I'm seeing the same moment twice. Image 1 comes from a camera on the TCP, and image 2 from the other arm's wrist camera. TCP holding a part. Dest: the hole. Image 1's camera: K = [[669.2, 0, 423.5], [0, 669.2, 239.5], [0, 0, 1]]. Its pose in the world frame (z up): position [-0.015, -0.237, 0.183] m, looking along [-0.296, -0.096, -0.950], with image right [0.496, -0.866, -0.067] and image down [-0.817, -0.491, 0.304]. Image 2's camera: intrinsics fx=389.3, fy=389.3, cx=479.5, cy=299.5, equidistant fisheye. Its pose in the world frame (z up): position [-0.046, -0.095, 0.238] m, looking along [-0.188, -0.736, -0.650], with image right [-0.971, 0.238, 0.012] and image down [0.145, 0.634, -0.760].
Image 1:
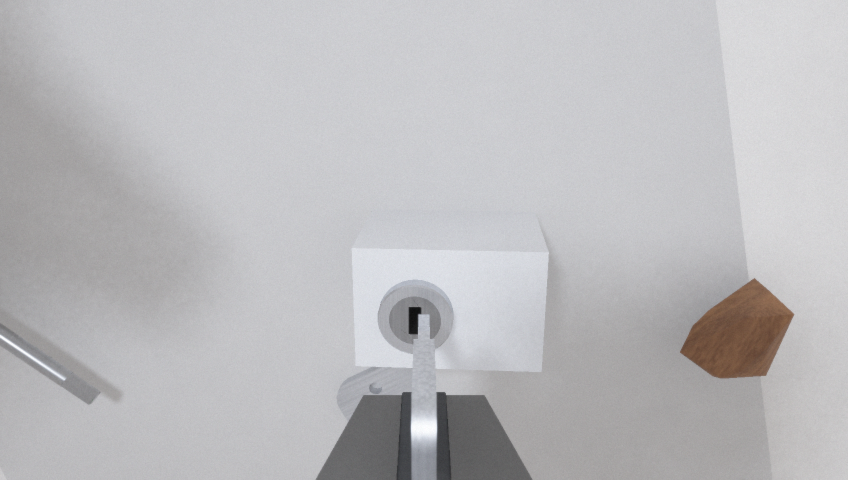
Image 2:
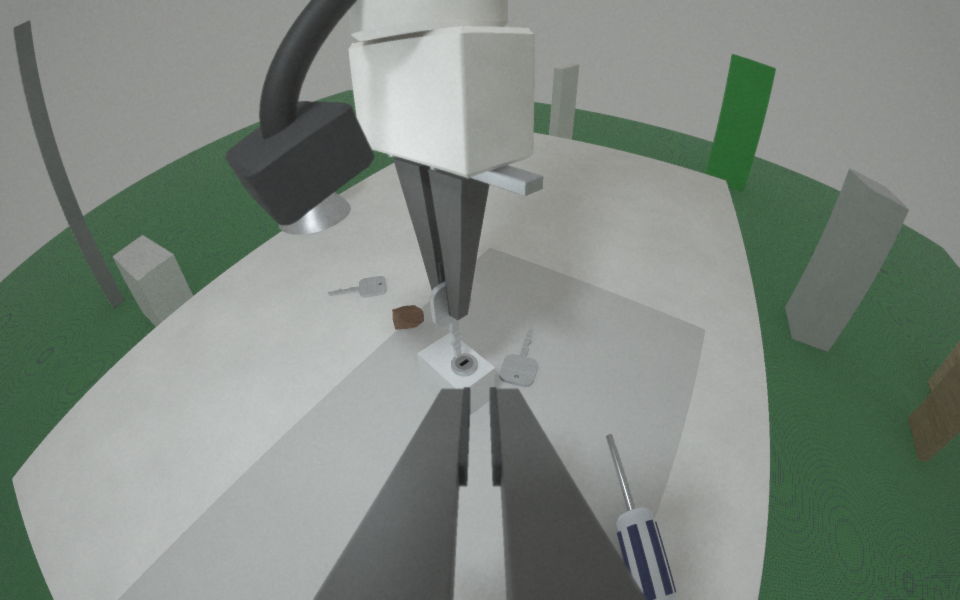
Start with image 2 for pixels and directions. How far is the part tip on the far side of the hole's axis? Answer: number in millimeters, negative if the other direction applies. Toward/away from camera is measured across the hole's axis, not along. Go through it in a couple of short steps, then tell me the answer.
Image 2: leading end at (456, 356), hole at (464, 362)
Image 1: leading end at (423, 318), hole at (414, 320)
Let g be the gap along the axis, d the offset away from image 2's camera, and s the offset to the right in image 2
s ≈ -4.7 mm
In image 2 it looks 4.2 mm out along the axis: 0.65 g + 0.76 d + 0.01 s = 4.2
In image 1 it looks 1.9 mm across the axis (right is positive): 0.87 d - 0.5 s = 1.9
Solving: g = 7.1 mm, d = -0.5 mm
=> -0.5
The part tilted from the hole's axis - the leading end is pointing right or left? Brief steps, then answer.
Leading end at (456, 356)
30 mm back along its center line: (453, 321)
If it were straight, that would be at (455, 323)
The difference has a component of 2.0 px left
At about 1.67 px/mm, that's 2.0 / 1.67 = 1.2 mm
Its rear end leans asin(1.2 / 30) = 2° that way, so its leading end points right
=> right
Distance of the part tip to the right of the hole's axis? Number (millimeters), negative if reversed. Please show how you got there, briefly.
Leading end at (456, 356), hole at (464, 362)
Gap along the axis ≈ 7.3 mm
Pushed straight in, it lands at (457, 363)
Its miss has a component of 7.1 px left
Scale that way ≈ 1.5 px/mm
Offset = 7.1 / 1.5 = 4.7 mm
=> -4.7
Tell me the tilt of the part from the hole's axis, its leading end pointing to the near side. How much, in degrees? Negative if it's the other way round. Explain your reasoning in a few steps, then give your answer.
If it were straight, the part would be seen about 41° from end-on
It's seen about 44° from end-on
Its rear end leans 44 - 41 = 3° to the far side, so its leading end points to the near side
=> +3
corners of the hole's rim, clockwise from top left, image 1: (408, 306), (421, 307), (421, 334), (408, 334)
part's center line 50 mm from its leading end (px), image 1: (423, 456)
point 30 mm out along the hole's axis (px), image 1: (402, 385)
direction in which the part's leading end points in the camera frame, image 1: [0.00, -0.31, 0.95]
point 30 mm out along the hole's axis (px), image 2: (463, 331)
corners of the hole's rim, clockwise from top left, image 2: (458, 364), (466, 358), (469, 361), (461, 366)
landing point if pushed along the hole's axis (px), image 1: (426, 305)
